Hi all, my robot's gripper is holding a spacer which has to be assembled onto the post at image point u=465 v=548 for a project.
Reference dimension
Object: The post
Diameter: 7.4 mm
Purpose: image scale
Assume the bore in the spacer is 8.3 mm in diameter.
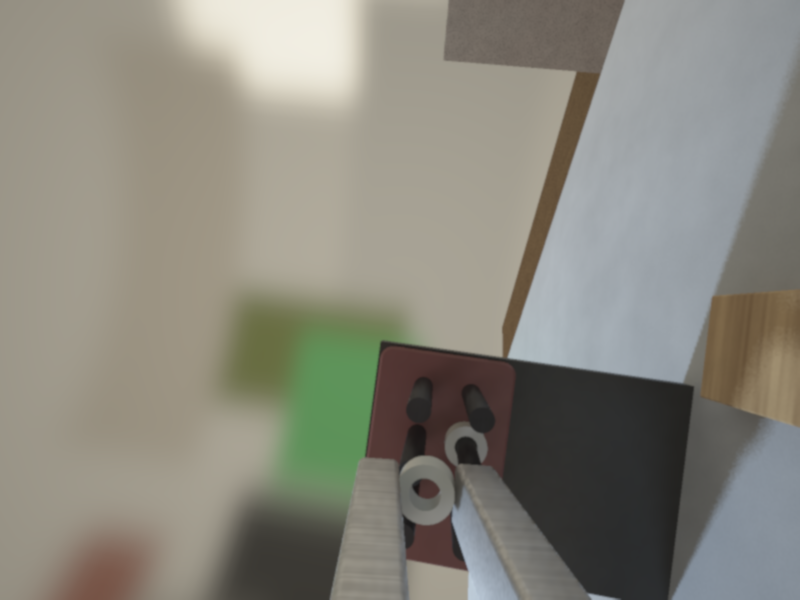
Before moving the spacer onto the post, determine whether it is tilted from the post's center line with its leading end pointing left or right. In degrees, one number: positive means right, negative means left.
2
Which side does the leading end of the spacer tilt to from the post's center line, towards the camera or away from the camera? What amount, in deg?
0°
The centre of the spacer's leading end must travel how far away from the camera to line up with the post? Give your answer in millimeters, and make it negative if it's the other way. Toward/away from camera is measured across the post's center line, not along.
20.8
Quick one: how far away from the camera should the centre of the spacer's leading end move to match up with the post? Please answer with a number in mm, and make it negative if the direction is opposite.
20.8
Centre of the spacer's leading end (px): [426, 483]
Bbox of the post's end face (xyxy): [452, 535, 478, 561]
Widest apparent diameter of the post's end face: 27 px
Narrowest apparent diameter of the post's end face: 25 px
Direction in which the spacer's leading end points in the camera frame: [0.12, 0.04, 0.99]
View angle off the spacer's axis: 21°
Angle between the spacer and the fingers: 9°
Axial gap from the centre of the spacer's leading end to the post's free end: 6.3 mm
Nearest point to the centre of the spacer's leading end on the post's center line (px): [466, 561]
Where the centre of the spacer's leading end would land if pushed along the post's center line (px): [427, 474]
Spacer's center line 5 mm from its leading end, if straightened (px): [426, 491]
